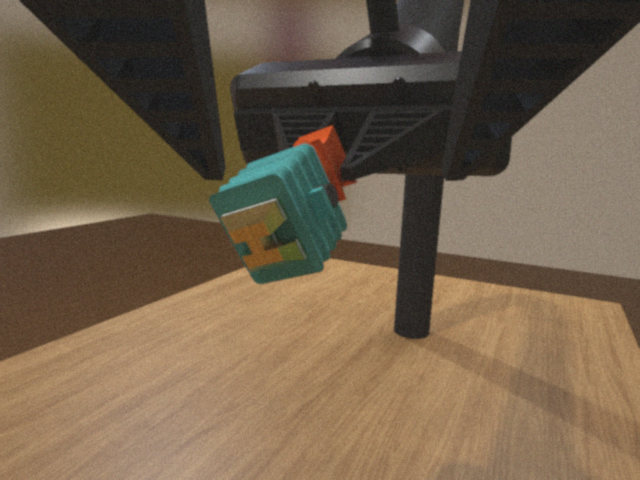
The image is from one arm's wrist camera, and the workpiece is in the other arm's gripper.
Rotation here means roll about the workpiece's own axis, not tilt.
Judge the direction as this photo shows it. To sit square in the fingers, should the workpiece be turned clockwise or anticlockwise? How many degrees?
clockwise, 19°

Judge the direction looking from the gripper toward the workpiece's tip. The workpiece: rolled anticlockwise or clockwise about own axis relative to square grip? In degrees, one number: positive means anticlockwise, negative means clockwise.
-19

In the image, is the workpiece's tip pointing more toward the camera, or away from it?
toward
